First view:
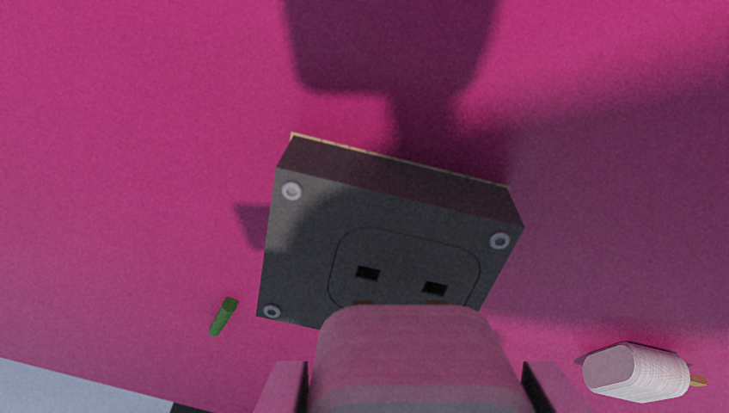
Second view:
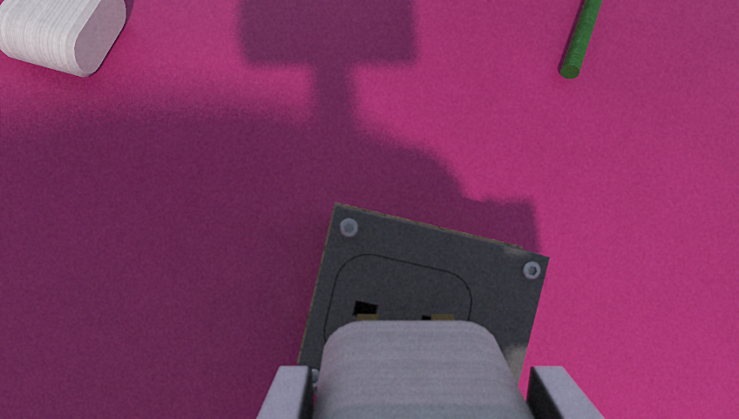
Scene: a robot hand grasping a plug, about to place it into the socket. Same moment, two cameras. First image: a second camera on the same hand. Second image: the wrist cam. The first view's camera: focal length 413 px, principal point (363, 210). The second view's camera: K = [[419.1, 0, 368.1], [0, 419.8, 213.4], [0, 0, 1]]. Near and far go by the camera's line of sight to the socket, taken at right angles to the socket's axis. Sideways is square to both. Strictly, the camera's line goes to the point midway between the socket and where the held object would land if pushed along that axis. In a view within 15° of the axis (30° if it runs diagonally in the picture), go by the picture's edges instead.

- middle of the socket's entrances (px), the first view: (401, 281)
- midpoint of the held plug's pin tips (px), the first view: (399, 305)
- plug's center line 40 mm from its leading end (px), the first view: (415, 404)
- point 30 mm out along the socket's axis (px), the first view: (402, 361)
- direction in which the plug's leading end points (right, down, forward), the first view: [0.00, -0.30, 0.95]
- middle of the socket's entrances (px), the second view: (398, 317)
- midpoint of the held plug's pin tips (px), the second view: (404, 319)
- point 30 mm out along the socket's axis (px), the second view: (415, 352)
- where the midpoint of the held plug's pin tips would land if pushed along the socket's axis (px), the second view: (400, 311)
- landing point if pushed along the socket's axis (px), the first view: (399, 286)
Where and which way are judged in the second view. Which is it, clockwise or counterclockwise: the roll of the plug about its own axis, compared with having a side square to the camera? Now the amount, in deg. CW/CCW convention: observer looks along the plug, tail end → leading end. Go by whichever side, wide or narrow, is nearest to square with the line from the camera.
clockwise, 9°
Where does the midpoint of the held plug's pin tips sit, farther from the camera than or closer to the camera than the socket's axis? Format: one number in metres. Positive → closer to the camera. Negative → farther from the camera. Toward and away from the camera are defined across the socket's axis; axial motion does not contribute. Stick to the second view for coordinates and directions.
0.002
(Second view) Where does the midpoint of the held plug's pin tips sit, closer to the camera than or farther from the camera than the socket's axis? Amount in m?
closer, 0.002 m
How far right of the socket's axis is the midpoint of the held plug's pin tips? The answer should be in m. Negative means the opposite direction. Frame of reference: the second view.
0.001
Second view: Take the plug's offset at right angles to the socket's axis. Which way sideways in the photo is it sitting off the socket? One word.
right
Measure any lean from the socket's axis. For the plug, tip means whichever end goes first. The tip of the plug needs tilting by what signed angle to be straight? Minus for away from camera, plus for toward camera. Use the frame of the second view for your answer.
-12°
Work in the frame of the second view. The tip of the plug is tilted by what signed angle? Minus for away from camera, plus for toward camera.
+12°
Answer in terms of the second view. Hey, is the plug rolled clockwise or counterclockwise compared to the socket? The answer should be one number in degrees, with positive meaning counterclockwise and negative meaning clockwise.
14
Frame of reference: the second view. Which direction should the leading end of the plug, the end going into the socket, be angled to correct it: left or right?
left
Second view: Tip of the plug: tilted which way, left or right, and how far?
10° to the right
